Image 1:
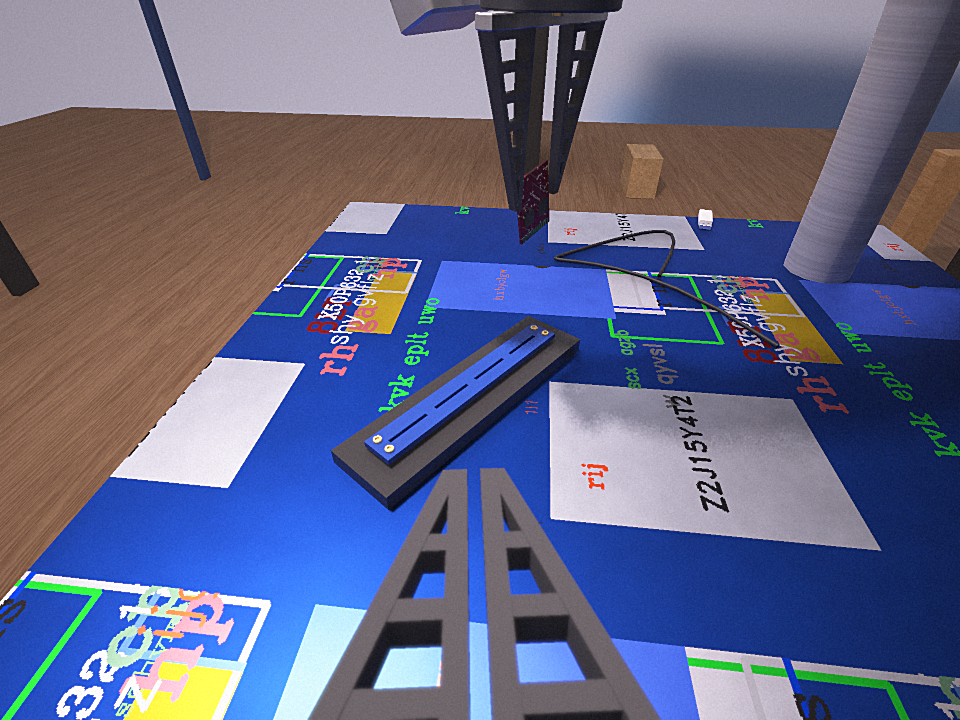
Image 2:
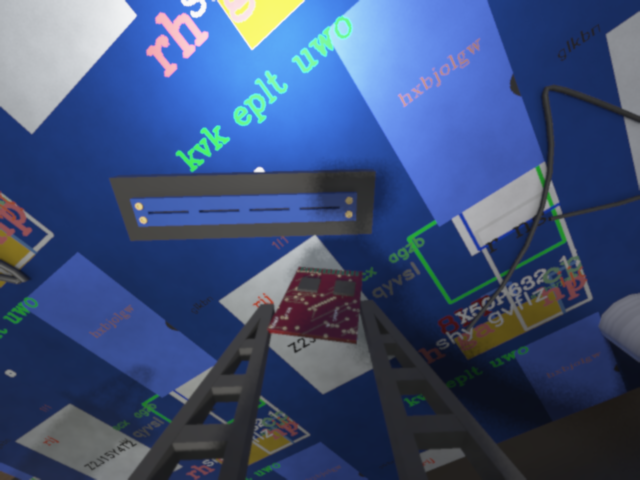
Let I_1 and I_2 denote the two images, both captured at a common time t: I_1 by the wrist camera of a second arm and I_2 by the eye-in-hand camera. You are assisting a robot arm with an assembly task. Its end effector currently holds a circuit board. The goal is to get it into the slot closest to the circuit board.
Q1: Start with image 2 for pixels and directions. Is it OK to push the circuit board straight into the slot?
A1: No. Swing the circuit board's rear end 12 deg right, pivoting on its leading end. Move the circuit board 2 mm left and 2 mm to the near side. Then guide it straight in.
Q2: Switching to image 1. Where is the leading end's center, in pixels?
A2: [535, 232]
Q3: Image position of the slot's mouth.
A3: [522, 344]
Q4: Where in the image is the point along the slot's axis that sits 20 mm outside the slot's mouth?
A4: [523, 320]
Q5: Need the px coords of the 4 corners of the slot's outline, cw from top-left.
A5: [508, 352], [533, 335], [535, 336], [510, 354]
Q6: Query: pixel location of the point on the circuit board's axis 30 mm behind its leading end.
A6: [532, 187]
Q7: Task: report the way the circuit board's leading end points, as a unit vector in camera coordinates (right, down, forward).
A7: [0.13, 0.67, 0.73]
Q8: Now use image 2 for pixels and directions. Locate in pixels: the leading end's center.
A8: [330, 270]
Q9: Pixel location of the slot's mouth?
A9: [319, 208]
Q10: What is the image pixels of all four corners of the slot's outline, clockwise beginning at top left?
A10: [299, 207], [339, 206], [339, 209], [299, 210]
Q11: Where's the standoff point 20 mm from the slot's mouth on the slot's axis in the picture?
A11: [320, 217]
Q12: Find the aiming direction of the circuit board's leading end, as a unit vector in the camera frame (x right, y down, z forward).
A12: [0.19, -0.42, 0.89]
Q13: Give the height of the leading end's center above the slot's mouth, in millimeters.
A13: 84 mm
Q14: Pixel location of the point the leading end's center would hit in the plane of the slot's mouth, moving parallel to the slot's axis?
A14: [322, 210]
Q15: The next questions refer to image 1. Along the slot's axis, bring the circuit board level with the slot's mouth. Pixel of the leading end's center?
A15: [526, 343]
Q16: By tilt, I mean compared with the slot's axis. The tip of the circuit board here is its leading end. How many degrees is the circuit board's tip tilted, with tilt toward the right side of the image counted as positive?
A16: 7°
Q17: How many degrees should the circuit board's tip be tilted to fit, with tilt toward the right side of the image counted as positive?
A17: -7°
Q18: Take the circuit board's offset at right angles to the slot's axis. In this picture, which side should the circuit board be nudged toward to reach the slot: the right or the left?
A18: It should be nudged toward the left.
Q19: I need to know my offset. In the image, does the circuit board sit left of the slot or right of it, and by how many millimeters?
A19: Right of it, 3 mm
